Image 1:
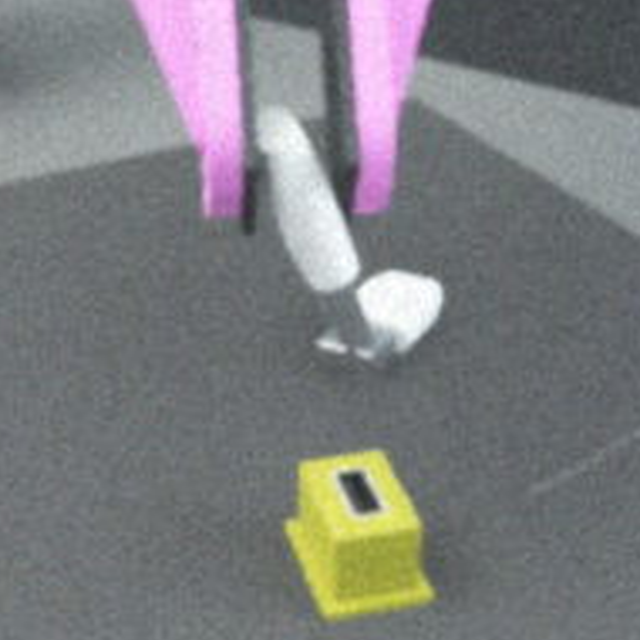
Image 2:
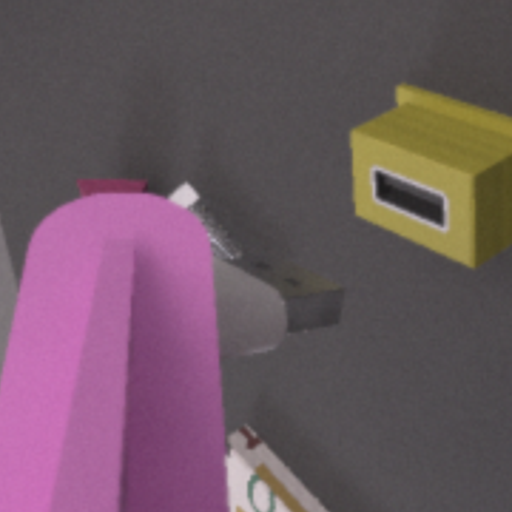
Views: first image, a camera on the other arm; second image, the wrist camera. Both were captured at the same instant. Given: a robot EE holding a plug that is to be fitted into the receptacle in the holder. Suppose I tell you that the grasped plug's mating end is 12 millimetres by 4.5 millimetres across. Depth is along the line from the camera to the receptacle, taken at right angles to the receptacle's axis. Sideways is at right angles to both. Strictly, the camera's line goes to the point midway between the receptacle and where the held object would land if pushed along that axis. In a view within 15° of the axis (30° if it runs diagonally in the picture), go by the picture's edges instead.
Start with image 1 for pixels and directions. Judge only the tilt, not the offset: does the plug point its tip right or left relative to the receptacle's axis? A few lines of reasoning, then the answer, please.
Tip at [352, 331]
30 mm back along its center line: [280, 147]
If it were straight, that would be at [356, 126]
The difference has a component of 75.4 px left
At about 7.51 px/mm, that's 75.4 / 7.51 = 10.0 mm
Its tail end leans asin(10.0 / 30) = 19° that way, so its tip points right
Answer: Right
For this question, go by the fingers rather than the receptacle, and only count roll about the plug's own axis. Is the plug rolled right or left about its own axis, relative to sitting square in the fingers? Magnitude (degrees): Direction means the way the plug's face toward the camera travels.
11 deg right
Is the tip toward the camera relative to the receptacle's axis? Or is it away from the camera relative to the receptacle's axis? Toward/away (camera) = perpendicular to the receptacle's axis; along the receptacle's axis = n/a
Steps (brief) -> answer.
Image 1: tip at [352, 331], receptacle at [359, 492]
Image 2: tip at [306, 287], receptacle at [408, 197]
Let g be the gap along the axis, d the offset away from image 1's camera, and s the offset to the right in image 1
s ≈ -1.6 mm
In image 1 it looks 23.5 mm out along the axis: 0.82 g + 0.57 d = 23.5
In image 2 it looks 16.3 mm out along the axis: 0.75 g - 0.35 d + 0.56 s = 16.3
Solving: g = 25.2 mm, d = 4.9 mm
Answer: Away
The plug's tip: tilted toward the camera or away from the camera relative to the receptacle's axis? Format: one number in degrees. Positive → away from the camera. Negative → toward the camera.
5
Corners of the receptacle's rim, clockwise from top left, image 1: [334, 473], [362, 468], [384, 511], [355, 516]
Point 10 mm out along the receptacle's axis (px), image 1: [360, 438]
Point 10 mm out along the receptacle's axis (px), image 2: [360, 225]
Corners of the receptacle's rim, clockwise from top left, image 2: [374, 168], [444, 196], [445, 228], [375, 198]
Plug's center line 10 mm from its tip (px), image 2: [248, 296]
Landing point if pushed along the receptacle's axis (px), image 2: [438, 209]
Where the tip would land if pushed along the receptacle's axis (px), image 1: [349, 474]
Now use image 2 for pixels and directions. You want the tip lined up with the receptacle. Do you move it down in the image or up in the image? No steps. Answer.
Up
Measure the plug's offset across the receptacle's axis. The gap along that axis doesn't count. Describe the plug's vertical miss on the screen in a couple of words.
Too far down
